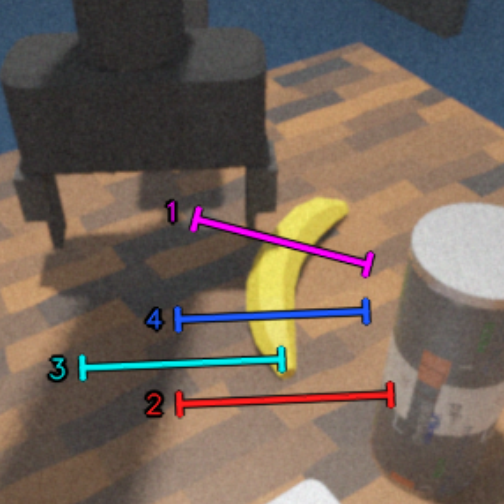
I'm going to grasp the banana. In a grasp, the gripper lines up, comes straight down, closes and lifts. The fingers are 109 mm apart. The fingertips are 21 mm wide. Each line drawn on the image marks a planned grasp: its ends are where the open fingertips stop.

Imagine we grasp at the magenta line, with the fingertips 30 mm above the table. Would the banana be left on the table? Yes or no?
Yes
